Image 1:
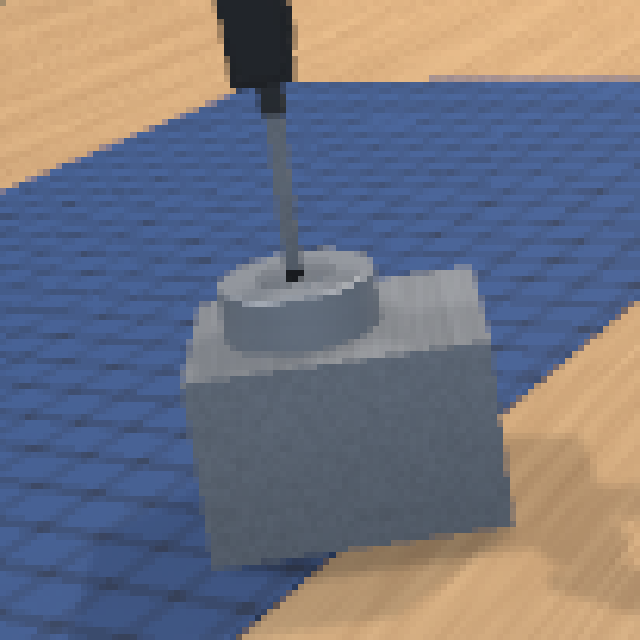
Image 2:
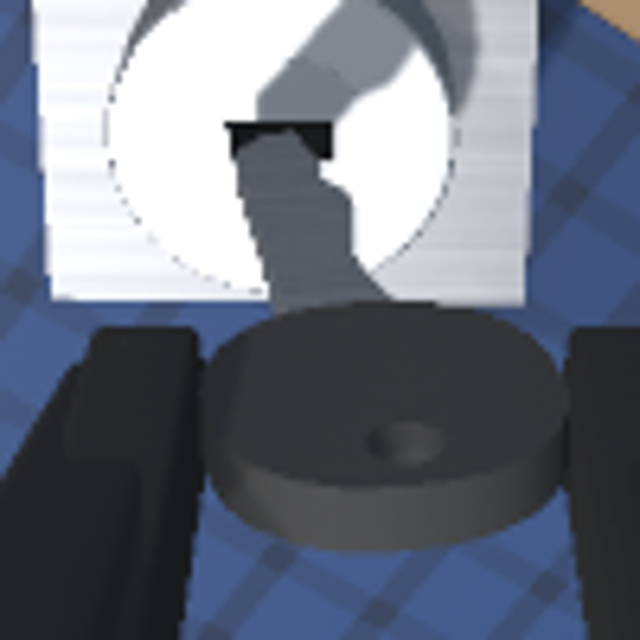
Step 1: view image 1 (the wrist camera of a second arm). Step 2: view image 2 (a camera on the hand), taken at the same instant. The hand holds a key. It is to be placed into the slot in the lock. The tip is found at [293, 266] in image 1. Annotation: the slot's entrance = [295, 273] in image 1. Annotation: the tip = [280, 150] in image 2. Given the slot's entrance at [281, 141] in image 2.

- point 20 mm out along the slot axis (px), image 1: [276, 153]
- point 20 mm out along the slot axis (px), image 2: [264, 273]
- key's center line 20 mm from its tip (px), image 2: [327, 272]
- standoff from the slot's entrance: 1.4 mm
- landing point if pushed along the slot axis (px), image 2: [281, 142]
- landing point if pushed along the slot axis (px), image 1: [294, 274]
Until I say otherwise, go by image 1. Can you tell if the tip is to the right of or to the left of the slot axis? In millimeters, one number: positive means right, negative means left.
-0.1
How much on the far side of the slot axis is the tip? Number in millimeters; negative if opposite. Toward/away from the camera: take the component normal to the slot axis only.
0.0
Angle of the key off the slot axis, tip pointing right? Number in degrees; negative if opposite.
-1.4
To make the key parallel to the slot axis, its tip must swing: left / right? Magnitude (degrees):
1.4 degrees right
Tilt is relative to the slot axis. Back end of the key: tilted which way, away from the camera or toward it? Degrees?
Toward the camera, 11.6°
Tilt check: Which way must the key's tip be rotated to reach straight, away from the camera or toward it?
The tip must be rotated 11.6° toward the camera.
